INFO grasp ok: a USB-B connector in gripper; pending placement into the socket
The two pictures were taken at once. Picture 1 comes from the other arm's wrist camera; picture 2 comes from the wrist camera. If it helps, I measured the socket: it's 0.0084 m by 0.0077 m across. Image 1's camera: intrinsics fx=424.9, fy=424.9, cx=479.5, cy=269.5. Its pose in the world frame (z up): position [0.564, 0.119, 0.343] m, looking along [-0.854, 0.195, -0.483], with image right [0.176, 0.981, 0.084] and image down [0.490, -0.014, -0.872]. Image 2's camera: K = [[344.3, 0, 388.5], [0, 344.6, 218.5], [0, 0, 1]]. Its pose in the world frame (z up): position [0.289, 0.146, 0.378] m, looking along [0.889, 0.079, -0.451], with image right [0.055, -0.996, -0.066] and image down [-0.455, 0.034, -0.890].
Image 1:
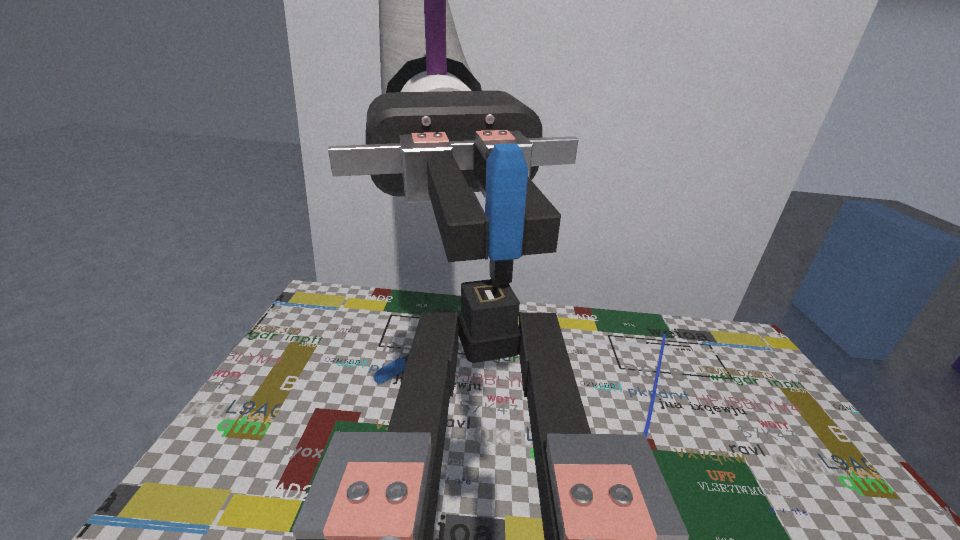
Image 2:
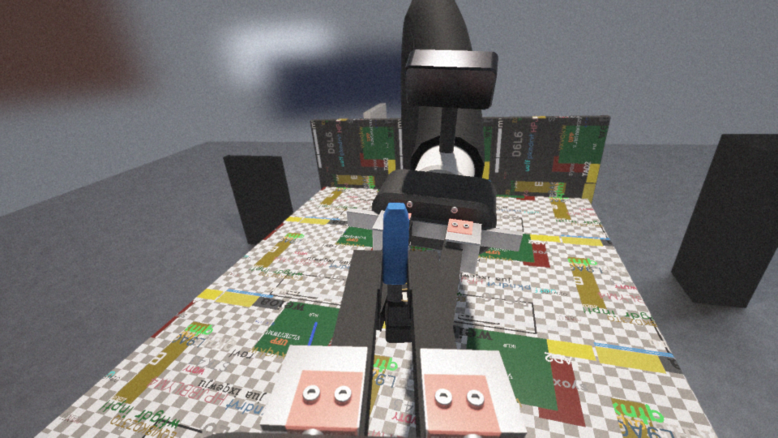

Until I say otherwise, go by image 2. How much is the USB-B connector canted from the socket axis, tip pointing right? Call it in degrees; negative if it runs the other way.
-1
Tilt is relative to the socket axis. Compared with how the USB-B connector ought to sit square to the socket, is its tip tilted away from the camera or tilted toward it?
Toward it
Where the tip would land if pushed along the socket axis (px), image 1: (500, 284)
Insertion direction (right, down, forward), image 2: [0.00, 0.90, 0.45]
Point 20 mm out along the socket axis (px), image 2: (405, 263)
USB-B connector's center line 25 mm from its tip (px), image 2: (395, 255)
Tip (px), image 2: (394, 297)
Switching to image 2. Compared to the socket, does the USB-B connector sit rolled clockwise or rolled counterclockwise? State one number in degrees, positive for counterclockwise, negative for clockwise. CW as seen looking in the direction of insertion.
-3
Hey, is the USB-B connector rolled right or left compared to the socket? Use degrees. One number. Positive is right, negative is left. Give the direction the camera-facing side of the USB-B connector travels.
-3
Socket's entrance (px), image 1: (489, 292)
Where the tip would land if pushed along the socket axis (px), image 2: (394, 300)
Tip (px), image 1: (500, 279)
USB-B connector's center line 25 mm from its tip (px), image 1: (504, 220)
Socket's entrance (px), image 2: (404, 294)
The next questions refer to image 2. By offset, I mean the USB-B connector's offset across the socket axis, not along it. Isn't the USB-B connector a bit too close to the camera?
Yes
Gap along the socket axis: 2.2 mm
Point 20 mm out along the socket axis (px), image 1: (491, 245)
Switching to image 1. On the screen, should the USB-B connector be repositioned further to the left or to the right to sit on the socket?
It should be repositioned further to the left.
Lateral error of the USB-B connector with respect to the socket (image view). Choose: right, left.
Right
